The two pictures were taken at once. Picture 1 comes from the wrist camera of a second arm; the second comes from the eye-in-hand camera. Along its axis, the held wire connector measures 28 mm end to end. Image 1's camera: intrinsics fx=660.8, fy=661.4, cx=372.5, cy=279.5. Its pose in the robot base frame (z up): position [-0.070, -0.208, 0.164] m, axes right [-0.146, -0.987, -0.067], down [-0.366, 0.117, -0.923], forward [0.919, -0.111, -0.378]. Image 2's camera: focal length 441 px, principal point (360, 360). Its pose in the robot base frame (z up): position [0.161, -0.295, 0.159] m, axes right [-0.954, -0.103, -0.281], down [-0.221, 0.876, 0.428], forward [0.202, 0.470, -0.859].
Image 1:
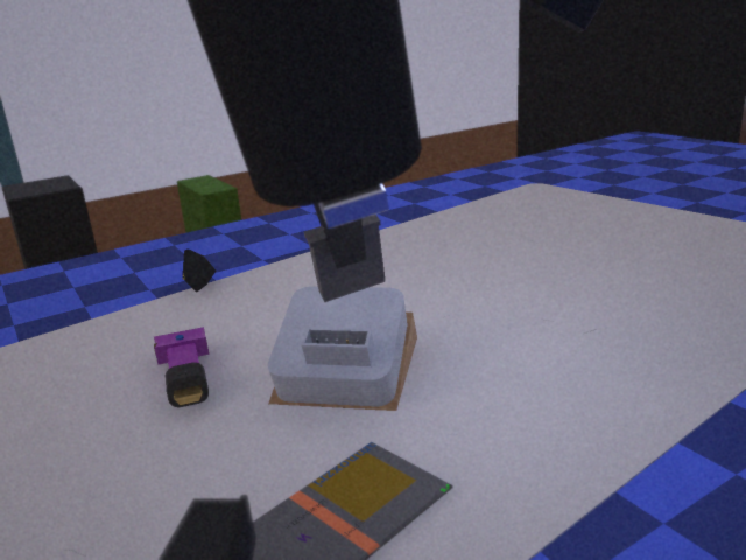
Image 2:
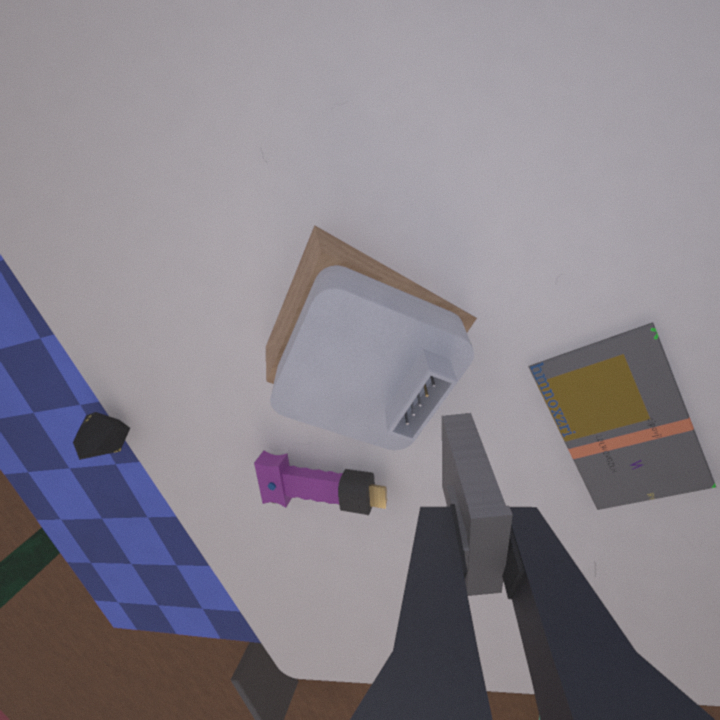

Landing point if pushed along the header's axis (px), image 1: (362, 337)
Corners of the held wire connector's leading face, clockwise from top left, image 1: (319, 292), (378, 271), (385, 282), (324, 303)
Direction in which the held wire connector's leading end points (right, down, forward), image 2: [-0.04, -0.55, 0.83]
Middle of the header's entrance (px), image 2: (420, 408)

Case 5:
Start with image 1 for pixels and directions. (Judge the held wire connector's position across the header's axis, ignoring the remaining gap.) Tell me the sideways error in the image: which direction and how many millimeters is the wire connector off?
Right, 10.1 mm

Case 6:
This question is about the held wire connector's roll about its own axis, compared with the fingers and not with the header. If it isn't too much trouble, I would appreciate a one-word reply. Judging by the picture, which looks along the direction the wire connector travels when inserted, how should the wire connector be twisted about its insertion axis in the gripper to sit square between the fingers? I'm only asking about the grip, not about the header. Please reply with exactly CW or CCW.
CW

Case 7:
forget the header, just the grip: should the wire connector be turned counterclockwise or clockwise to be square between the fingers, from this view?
clockwise
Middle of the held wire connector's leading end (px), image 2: (455, 450)

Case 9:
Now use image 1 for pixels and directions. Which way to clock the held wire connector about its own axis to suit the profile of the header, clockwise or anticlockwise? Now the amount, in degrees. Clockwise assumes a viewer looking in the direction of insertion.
Clockwise, 30.6°

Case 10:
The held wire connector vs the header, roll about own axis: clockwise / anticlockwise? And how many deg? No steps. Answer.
Anticlockwise, 30.6°

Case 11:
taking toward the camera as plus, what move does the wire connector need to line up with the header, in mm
-3.2 mm
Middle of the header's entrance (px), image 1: (336, 337)
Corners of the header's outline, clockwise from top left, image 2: (430, 375), (452, 383), (412, 438), (392, 431)
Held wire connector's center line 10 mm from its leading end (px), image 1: (348, 266)
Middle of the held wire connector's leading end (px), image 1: (352, 287)
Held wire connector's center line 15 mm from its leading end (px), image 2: (470, 500)
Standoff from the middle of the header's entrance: 26.9 mm
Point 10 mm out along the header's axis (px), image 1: (332, 319)
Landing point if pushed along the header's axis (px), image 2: (437, 383)
